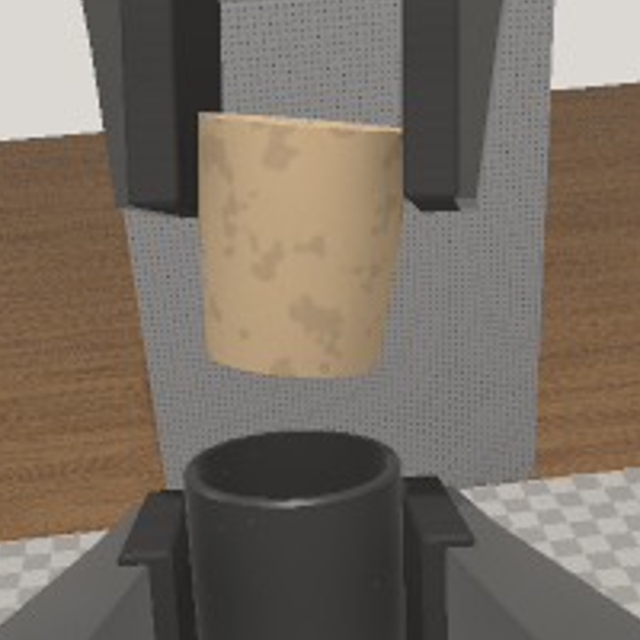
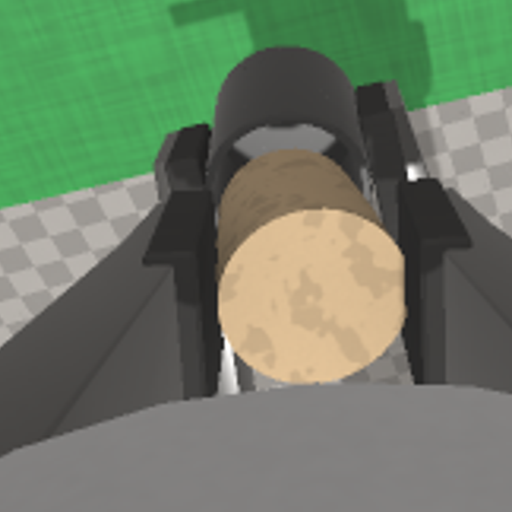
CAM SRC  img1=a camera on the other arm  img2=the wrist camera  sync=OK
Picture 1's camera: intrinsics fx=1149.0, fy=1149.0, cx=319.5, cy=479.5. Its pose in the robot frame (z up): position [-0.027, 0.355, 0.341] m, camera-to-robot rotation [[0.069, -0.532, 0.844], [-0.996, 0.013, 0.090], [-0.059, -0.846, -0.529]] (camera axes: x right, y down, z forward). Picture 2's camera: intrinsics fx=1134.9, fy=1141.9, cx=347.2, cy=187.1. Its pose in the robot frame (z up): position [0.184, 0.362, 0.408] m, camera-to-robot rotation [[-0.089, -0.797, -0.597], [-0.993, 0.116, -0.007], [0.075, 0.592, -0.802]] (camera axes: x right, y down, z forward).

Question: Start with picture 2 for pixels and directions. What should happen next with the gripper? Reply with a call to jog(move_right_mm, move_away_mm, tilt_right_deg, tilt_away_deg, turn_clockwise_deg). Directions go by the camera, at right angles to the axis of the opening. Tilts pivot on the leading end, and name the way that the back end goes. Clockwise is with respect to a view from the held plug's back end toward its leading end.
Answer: jog(0.0, 2.3, -7, 3, 0)
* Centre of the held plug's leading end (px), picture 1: (291, 355)
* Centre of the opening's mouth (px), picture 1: (292, 462)
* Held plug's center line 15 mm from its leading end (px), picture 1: (300, 219)
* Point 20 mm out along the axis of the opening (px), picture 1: (282, 287)
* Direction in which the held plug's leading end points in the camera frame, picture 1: [-0.08, 0.94, 0.33]
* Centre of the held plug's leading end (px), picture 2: (289, 214)
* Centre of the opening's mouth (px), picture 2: (288, 193)
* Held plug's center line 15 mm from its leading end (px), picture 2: (304, 262)
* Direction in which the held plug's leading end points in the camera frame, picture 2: [-0.17, -0.37, 0.91]
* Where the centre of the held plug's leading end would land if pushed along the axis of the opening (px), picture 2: (288, 178)
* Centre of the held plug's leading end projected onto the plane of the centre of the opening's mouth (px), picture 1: (296, 455)
